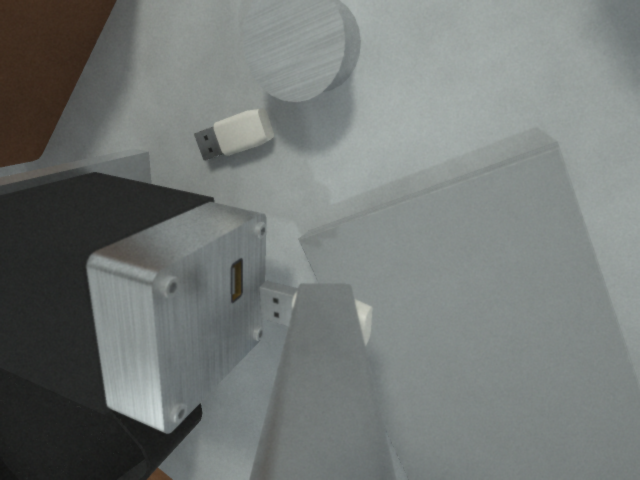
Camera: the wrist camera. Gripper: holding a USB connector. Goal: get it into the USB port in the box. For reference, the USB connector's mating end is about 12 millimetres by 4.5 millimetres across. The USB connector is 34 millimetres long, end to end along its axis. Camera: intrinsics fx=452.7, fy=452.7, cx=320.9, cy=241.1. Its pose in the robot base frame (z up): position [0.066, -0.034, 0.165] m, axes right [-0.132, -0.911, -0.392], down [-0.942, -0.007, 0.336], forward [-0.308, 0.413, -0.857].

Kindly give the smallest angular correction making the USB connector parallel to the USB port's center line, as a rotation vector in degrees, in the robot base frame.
[0, 0, -2]
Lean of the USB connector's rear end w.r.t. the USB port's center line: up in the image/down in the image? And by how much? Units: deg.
1° up
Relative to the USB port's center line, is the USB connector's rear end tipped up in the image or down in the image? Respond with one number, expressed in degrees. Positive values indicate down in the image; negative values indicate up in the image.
-1
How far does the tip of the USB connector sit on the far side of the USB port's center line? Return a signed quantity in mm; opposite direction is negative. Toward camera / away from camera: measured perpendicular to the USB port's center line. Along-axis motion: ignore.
-3.2
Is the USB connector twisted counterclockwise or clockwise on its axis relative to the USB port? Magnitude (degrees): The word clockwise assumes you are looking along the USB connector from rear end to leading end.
6° counterclockwise
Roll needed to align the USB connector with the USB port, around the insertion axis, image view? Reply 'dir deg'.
cw 6
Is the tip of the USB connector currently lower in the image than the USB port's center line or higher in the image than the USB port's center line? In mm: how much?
3.4 mm lower
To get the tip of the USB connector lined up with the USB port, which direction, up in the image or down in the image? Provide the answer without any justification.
up
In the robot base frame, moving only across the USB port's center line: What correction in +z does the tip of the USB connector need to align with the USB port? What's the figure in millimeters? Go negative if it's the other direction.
-4.6
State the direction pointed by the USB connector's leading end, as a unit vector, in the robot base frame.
[0.19, 0.98, 0.00]
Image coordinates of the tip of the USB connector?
(263, 299)
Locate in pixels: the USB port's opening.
(236, 280)
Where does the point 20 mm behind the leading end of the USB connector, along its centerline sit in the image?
(322, 315)
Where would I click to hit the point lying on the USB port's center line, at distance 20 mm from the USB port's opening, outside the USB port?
(291, 296)
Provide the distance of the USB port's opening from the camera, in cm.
15.3 cm
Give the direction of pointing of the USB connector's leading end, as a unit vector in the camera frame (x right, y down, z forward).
[-0.92, -0.19, 0.34]
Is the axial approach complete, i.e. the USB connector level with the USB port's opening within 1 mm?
no
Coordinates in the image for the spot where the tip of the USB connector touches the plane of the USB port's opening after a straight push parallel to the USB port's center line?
(229, 289)
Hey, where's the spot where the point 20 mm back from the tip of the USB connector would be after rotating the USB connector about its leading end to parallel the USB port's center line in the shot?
(322, 316)
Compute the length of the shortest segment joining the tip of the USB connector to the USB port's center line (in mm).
4.7
